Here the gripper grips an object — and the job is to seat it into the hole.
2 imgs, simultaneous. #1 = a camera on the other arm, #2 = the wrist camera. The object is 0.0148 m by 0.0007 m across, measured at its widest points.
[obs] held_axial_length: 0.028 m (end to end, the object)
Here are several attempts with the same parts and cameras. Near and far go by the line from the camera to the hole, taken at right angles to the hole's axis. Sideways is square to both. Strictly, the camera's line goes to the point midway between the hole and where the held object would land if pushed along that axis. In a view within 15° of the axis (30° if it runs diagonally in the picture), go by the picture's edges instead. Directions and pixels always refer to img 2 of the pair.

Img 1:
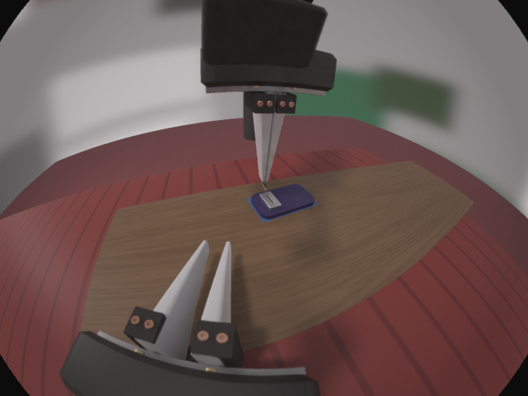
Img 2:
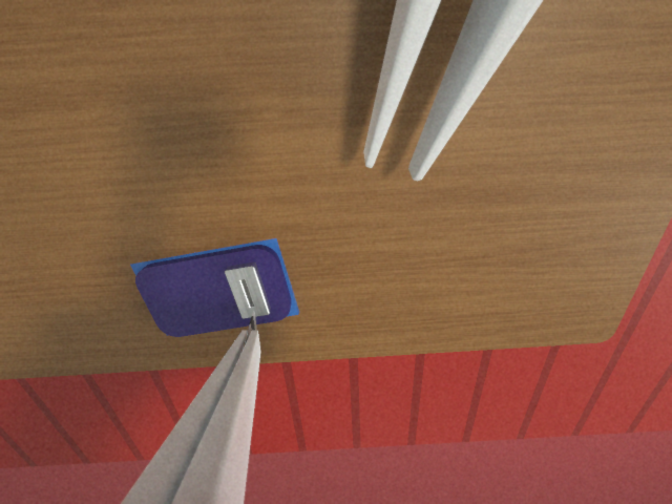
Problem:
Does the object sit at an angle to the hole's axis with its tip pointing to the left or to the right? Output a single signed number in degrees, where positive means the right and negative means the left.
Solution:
-2

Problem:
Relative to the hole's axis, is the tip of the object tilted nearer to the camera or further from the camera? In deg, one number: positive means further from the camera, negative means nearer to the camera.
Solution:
1

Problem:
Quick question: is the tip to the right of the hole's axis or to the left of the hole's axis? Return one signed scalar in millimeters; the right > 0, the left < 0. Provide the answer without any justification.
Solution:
8.7

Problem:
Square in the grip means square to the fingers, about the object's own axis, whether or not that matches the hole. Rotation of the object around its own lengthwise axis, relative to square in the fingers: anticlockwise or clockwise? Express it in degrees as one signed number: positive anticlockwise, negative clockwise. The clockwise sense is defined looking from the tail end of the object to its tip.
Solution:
0

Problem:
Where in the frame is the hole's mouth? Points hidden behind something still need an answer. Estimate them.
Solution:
x=247, y=293

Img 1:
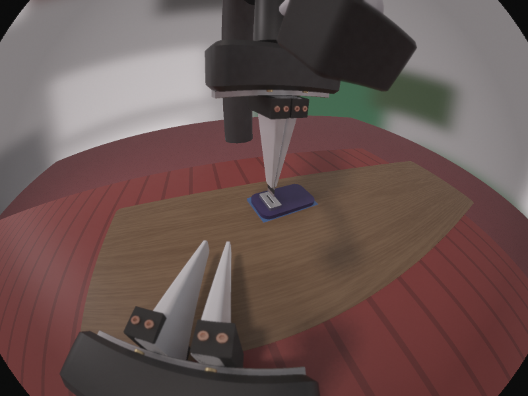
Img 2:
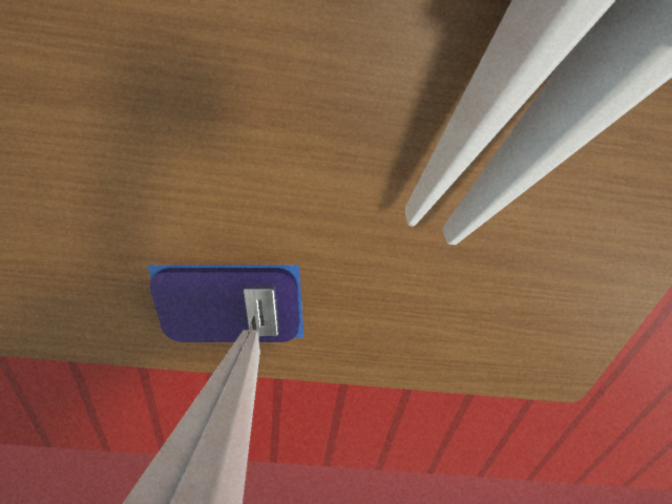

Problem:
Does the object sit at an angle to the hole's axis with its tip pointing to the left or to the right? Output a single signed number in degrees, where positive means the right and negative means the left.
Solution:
0

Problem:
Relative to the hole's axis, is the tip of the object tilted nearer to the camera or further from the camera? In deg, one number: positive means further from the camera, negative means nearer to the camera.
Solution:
0

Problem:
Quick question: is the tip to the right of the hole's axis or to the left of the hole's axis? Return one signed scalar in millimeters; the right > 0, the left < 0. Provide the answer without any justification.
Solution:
0.0

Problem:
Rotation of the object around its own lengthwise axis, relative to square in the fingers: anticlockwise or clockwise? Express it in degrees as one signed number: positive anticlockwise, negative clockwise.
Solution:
0

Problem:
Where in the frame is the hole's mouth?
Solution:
x=260, y=313

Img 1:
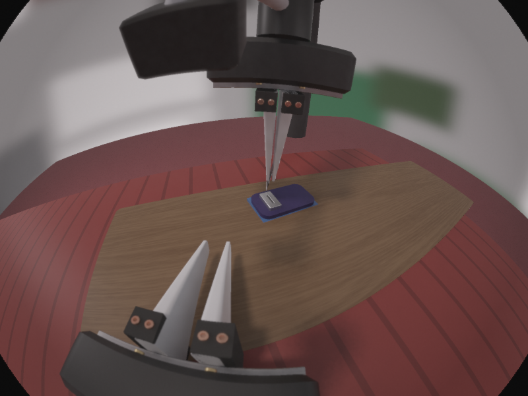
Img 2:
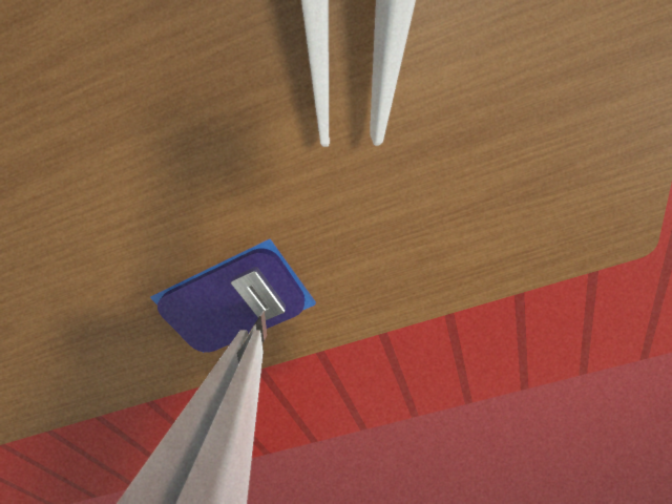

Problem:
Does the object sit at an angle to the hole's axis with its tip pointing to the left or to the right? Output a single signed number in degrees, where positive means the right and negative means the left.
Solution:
12

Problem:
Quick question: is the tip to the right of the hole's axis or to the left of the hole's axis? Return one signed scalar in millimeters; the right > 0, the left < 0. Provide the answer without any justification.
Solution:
6.4

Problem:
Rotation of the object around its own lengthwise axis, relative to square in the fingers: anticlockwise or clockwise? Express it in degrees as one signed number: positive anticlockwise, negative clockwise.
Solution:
0

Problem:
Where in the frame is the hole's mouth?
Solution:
x=258, y=298
